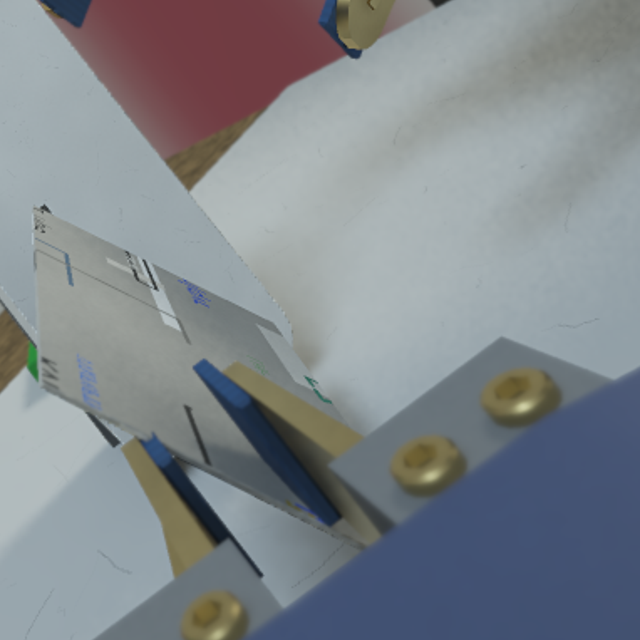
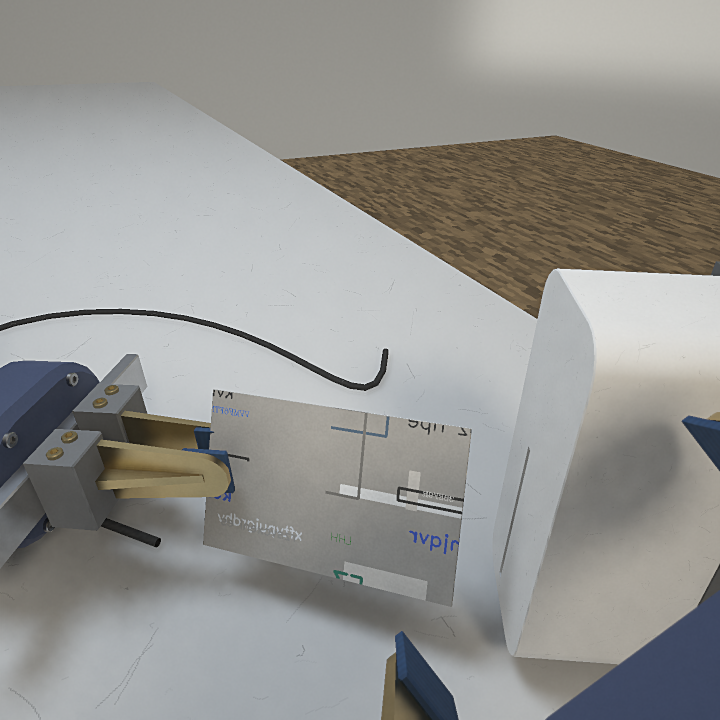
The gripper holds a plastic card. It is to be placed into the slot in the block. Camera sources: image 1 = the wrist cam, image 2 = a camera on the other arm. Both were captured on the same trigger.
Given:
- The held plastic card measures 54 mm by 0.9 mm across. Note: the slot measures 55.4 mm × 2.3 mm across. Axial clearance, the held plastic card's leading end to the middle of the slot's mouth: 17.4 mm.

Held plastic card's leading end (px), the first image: (151, 265)
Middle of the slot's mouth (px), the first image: (117, 304)
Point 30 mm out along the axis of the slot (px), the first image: (158, 323)
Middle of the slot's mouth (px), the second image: (513, 517)
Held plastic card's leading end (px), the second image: (461, 519)
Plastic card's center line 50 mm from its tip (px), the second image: (305, 487)
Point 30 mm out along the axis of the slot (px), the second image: (416, 510)
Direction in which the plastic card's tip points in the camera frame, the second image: [0.94, 0.12, -0.31]
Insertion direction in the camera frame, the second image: [1.00, 0.05, -0.04]
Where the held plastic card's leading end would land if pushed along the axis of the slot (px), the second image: (521, 522)
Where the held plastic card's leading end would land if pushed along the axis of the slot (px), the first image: (128, 259)
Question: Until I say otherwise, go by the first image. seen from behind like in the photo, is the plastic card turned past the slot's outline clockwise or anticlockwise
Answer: anticlockwise
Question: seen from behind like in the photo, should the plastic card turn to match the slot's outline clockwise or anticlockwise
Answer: clockwise
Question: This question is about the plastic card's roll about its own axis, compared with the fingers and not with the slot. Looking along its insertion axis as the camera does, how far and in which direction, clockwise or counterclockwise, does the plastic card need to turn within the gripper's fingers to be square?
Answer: It needs to turn 27° clockwise in the fingers.
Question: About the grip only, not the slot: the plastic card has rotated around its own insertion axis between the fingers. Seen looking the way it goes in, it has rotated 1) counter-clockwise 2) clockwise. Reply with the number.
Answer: 1
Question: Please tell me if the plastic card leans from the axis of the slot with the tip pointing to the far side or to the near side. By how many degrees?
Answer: Far side, 4 deg
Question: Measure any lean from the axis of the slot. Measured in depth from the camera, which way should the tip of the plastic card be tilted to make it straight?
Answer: Toward the camera
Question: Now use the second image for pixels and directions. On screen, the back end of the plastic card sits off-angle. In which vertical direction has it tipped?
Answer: Up
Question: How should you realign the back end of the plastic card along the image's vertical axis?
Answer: Tilt it down
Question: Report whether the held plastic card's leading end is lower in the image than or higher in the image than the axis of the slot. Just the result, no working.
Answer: Lower
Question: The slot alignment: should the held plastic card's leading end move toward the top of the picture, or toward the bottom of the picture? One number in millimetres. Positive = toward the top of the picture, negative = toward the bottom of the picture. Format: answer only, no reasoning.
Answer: 1.5
